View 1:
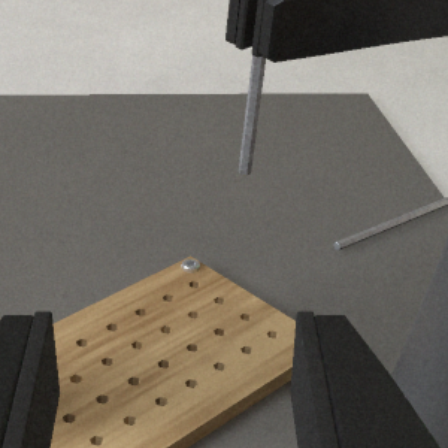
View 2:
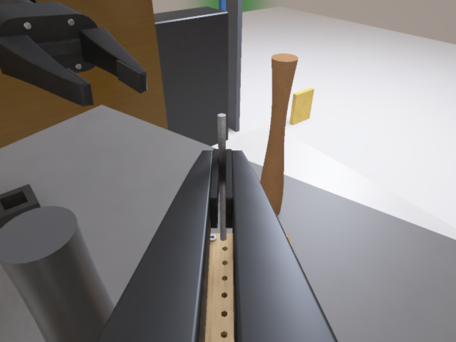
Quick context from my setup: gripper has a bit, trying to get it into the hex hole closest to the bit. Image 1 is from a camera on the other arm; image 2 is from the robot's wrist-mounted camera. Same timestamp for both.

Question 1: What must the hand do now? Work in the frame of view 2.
It's lined up and straight, so guide it straight in.
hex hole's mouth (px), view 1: (219, 366)
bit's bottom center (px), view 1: (244, 172)
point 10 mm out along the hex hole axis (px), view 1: (223, 341)
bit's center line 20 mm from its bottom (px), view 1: (253, 103)
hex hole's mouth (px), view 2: (224, 313)
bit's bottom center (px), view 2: (223, 238)
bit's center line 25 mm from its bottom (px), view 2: (222, 200)
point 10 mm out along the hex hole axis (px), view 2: (224, 304)
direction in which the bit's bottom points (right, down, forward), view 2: [0.00, 0.80, 0.60]
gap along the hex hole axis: 69 mm
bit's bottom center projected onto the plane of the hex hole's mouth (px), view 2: (224, 313)
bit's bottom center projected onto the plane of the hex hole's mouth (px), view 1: (220, 366)
